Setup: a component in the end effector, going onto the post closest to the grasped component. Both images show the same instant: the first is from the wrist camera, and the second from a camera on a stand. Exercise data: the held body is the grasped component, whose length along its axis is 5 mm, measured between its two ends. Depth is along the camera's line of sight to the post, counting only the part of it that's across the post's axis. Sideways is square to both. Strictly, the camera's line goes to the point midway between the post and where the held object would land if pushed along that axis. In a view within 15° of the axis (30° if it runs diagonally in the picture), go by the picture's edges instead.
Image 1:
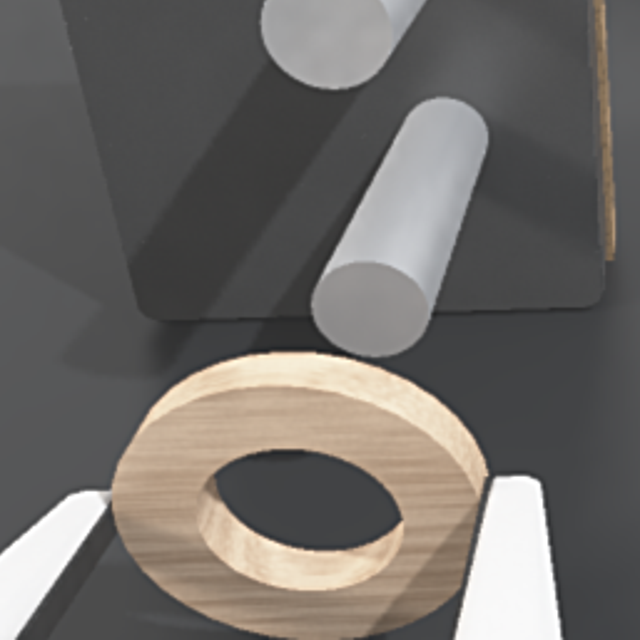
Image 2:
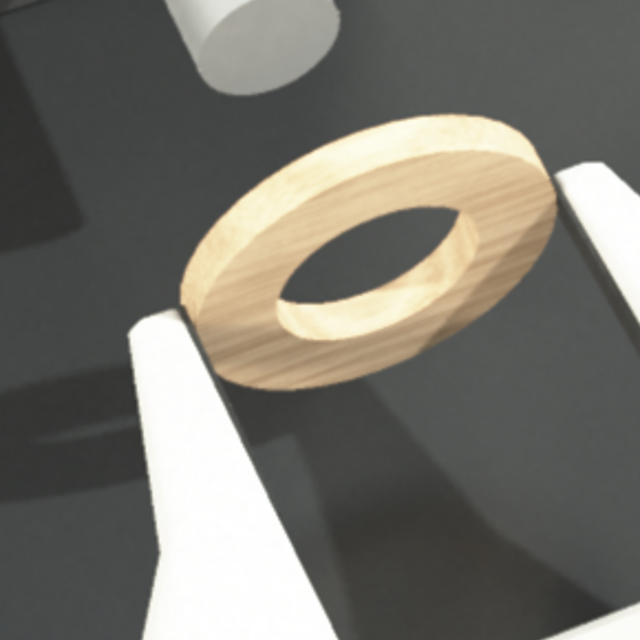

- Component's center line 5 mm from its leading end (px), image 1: [301, 519]
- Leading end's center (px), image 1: [314, 484]
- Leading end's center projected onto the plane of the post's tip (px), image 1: [376, 333]
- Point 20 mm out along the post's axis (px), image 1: [329, 404]

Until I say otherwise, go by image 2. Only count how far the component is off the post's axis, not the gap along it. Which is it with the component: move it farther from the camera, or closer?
Move it closer to the camera, 4.7 mm.

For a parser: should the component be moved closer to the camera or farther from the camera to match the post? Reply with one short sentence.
It should be moved closer to the camera.
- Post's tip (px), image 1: [370, 310]
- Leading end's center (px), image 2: [361, 239]

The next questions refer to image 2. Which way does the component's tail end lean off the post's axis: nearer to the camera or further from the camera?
Further

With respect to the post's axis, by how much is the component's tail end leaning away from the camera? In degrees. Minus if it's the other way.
3.2
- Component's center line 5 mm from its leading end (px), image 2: [377, 271]
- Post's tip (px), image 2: [269, 42]
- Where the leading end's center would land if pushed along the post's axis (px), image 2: [274, 65]
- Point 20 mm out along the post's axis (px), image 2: [328, 161]

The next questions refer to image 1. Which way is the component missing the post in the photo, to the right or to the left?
It's missing it to the right.
